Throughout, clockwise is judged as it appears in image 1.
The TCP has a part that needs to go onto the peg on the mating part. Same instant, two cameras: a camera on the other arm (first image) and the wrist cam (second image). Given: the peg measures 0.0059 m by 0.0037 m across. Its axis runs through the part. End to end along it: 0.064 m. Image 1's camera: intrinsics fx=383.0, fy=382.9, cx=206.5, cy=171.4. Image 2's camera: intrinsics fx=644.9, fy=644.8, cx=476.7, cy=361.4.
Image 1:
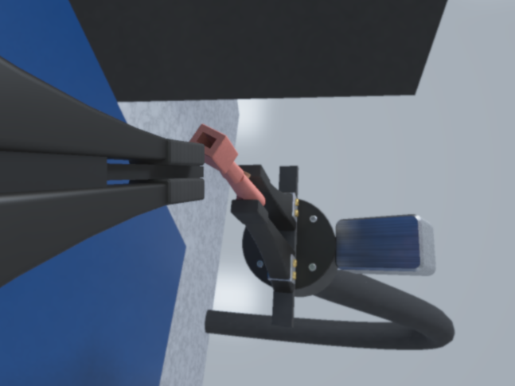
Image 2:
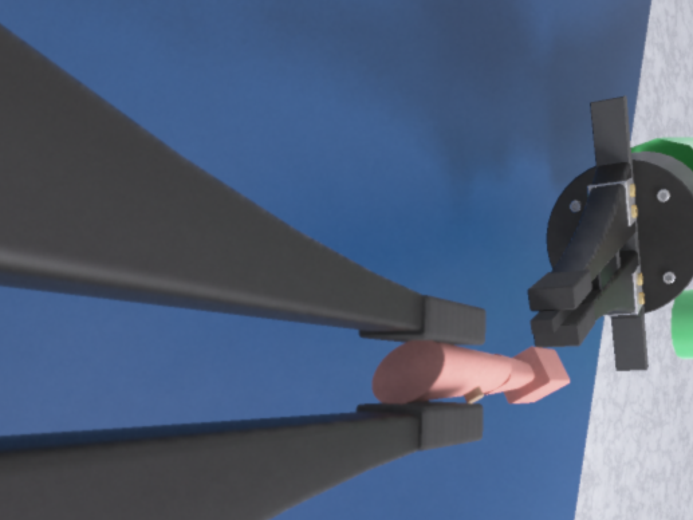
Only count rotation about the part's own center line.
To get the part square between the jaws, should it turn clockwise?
No

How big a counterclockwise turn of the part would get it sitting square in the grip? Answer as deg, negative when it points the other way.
29
